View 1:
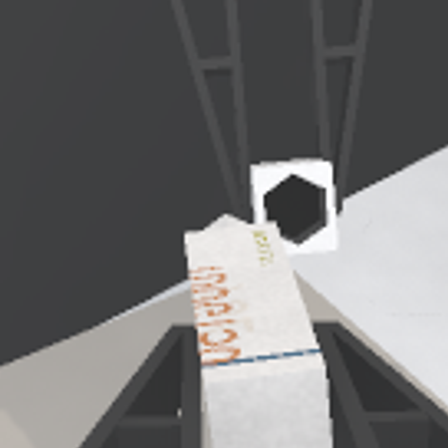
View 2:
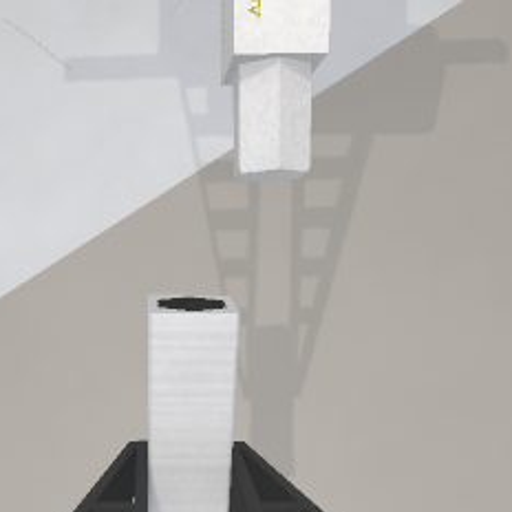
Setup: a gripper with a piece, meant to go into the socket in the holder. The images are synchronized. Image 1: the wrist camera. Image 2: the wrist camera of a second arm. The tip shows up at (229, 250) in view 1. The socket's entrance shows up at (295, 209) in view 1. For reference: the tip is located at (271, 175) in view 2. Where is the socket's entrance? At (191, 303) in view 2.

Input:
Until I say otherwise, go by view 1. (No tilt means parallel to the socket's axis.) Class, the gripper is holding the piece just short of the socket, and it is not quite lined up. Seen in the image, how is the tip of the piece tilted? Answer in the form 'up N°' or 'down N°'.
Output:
up 10°
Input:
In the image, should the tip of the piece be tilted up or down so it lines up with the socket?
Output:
down
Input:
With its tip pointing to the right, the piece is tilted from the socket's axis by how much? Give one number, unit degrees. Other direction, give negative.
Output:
-3
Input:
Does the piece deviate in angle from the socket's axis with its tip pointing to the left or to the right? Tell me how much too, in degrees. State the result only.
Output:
Left, 3°
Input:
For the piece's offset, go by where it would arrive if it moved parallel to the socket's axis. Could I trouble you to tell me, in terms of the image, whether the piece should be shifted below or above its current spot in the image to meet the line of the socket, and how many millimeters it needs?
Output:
Above, 4.7 mm
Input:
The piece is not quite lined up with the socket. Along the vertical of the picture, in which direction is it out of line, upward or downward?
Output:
Downward
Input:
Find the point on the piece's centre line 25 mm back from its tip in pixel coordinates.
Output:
(242, 308)
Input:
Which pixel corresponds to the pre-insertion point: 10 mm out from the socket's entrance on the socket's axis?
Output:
(300, 213)
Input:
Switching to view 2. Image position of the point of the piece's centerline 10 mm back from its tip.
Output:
(271, 91)
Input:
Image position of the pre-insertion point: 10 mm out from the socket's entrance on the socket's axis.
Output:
(193, 226)
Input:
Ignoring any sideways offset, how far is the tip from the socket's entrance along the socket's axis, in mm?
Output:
16.1 mm
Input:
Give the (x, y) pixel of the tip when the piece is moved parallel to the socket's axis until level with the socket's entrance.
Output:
(262, 299)
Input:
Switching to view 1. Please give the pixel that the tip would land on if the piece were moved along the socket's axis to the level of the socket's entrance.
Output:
(229, 240)
